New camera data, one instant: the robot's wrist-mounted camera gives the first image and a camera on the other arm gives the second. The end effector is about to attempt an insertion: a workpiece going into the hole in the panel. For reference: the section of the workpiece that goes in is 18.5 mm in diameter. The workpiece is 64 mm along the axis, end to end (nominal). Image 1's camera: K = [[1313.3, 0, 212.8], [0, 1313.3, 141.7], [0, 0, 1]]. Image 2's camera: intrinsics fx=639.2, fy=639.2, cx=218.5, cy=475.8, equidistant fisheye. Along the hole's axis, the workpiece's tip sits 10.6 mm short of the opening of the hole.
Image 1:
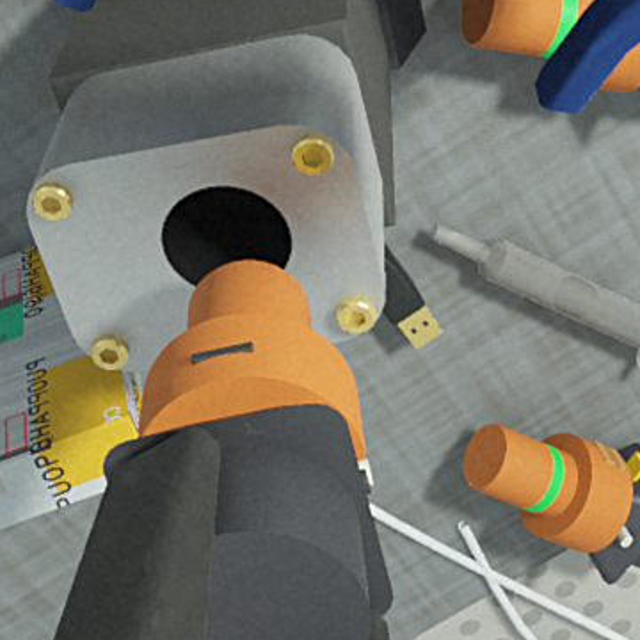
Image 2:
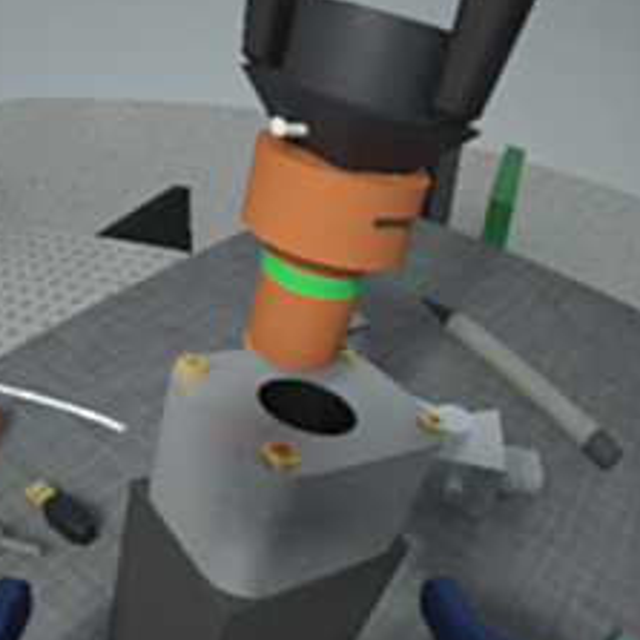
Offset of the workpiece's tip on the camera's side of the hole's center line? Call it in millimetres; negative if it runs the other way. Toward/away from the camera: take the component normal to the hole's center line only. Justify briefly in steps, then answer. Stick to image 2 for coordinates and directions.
Image 2: tip at [292, 344], hole at [307, 405]
Image 1: tip at [248, 311], hole at [226, 241]
Let g be the gap along the axis, d the offset away from image 2's camera, and s the offset to the right in image 2
s ≈ -6.5 mm
In image 2 it looks 10.3 mm out along the axis: 0.88 g + 0.48 d + 0.01 s = 10.3
In image 1 it looks 9.8 mm out along the axis: 0.57 g + 0.75 d - 0.33 s = 9.8
Solving: g = 10.6 mm, d = 2.1 mm
Answer: -2.1

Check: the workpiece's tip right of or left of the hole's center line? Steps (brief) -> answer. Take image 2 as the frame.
Tip at [292, 344], hole at [307, 405]
Gap along the axis ≈ 10.6 mm
Pushed straight in, it lands at [278, 390]
Its miss has a component of 32.4 px left
Scale that way ≈ 5.02 px/mm
Offset = 32.4 / 5.02 = 6.5 mm
Answer: left

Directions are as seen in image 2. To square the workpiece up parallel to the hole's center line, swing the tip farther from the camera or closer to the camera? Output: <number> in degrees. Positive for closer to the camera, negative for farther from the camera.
7

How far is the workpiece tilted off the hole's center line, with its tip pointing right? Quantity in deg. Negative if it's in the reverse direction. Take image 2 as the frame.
1
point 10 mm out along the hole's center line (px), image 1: [220, 279]
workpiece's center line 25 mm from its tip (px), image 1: [250, 409]
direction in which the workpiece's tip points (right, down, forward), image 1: [0.02, -0.41, 0.91]
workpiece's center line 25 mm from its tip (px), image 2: [325, 227]
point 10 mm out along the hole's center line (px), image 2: [322, 361]
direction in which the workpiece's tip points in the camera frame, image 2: [-0.16, 0.70, 0.70]
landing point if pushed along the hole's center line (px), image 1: [253, 270]

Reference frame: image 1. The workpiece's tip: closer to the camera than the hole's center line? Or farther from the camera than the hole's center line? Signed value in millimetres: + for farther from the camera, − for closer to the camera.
4.7

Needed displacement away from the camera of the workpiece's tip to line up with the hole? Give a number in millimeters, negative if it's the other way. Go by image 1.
-4.7
